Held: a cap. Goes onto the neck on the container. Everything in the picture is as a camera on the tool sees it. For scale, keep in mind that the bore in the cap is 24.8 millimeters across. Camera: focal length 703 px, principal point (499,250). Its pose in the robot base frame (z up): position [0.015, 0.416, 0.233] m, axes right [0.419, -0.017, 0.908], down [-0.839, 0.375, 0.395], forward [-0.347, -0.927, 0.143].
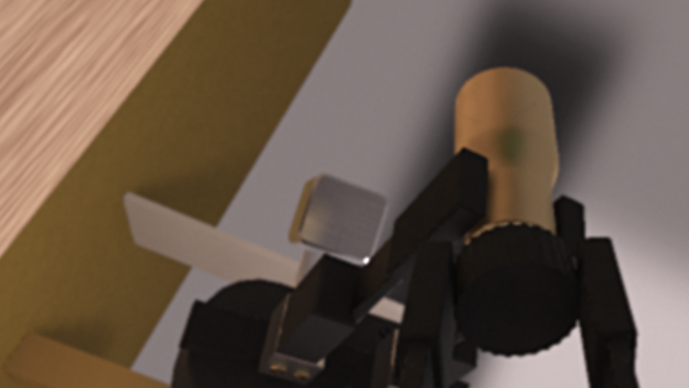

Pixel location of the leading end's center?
(512,271)
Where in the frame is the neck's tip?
(511,252)
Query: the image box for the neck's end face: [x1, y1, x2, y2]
[467, 222, 555, 279]
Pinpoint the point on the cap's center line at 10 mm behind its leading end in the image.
(517,300)
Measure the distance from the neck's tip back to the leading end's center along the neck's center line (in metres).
0.0090 m
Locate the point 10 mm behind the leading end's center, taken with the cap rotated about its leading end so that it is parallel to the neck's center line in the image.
(514,306)
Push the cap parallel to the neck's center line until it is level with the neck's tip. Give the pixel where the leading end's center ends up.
(511,243)
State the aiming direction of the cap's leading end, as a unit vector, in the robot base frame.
[0.21, -0.95, -0.21]
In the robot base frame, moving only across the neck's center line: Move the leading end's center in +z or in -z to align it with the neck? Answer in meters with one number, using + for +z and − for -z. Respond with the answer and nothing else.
0.0014
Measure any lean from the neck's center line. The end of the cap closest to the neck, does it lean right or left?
It leans left.
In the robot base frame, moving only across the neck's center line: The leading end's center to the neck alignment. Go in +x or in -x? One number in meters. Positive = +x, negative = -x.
-0.0026
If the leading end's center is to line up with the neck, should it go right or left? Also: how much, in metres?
0.0000 m
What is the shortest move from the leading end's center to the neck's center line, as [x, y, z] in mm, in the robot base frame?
[-2.6, -1.5, 1.4]
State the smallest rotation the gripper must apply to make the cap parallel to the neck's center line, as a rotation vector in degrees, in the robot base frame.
[2, -2, 11]
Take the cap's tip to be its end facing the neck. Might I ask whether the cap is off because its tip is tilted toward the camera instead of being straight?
No
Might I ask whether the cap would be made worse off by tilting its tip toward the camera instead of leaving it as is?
No
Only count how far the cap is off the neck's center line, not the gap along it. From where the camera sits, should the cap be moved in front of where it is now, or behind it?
behind
